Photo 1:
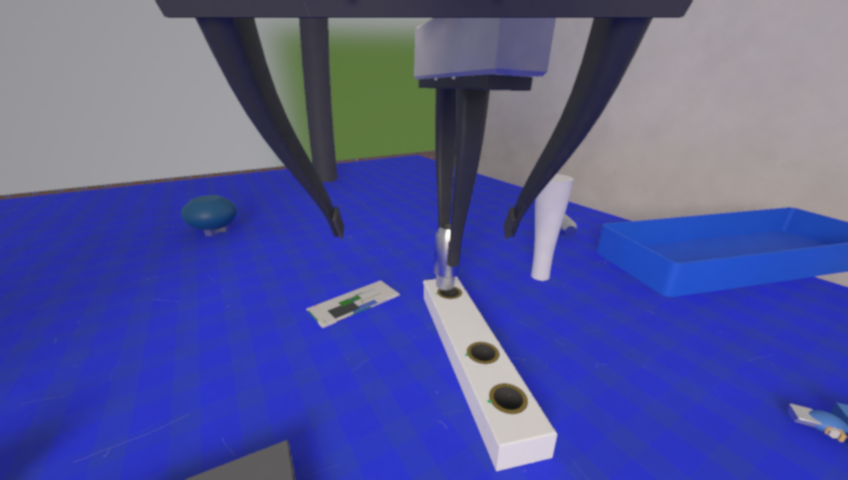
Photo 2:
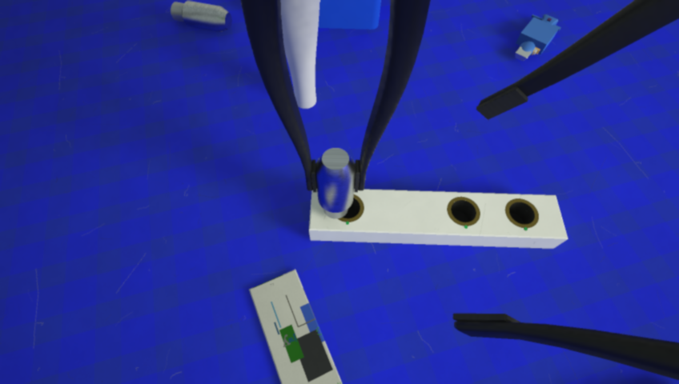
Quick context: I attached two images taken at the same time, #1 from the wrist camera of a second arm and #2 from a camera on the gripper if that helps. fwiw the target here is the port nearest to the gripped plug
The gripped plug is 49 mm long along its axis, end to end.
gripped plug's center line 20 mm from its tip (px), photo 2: (335,191)
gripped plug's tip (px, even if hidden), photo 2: (335,209)
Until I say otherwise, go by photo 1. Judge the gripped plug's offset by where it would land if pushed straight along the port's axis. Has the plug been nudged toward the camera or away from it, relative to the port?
Away from it
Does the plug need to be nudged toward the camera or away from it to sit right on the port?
Toward it
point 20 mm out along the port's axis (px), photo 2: (348,190)
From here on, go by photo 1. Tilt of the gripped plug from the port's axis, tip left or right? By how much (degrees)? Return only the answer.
3° left
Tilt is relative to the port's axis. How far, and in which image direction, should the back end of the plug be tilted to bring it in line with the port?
3° to the left
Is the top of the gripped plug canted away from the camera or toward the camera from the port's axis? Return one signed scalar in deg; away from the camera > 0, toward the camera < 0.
1
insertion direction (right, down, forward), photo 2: [0.00, 0.47, 0.88]
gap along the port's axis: 0 mm
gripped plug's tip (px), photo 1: (444,287)
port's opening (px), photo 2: (347,207)
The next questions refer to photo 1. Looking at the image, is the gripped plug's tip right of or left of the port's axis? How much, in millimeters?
4 mm left
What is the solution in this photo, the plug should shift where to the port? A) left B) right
B
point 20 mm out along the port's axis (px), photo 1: (450,268)
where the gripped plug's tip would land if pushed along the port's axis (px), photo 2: (335,209)
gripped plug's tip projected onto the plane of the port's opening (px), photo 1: (444,287)
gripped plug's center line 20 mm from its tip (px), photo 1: (446,263)
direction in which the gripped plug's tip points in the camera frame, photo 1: [-0.04, 0.92, 0.39]
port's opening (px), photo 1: (449,292)
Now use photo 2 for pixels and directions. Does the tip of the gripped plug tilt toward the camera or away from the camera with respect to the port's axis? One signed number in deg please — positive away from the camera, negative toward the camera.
-3
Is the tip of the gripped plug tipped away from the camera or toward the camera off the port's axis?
toward
